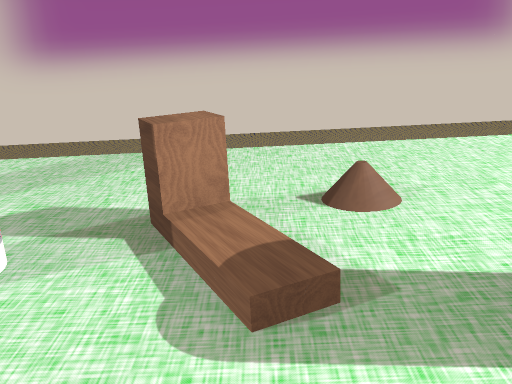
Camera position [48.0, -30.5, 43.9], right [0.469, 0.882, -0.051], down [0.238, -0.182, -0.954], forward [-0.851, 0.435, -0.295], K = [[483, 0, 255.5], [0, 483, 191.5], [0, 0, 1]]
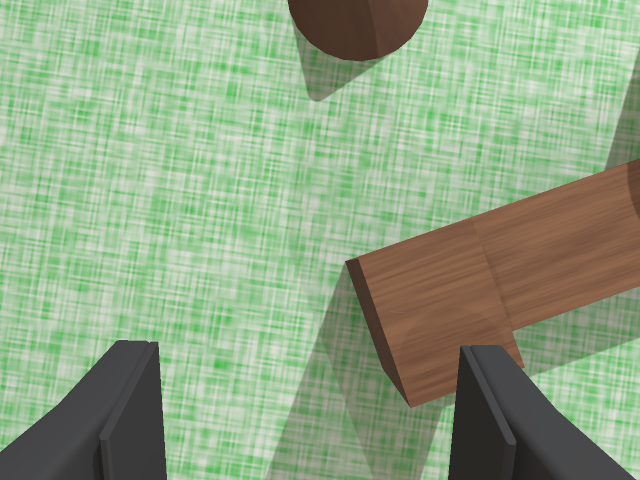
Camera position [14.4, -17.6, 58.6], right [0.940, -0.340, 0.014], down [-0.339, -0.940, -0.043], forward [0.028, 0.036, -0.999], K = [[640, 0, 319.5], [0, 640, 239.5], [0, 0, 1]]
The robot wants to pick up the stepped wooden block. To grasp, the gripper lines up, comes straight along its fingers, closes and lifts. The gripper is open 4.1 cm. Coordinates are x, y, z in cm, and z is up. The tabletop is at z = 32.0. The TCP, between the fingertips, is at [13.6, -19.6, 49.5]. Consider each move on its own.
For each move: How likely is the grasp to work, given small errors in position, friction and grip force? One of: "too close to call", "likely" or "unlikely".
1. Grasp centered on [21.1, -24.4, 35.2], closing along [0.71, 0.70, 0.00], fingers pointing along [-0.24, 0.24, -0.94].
unlikely
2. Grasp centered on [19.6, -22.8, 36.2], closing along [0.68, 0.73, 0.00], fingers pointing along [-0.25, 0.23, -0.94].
unlikely
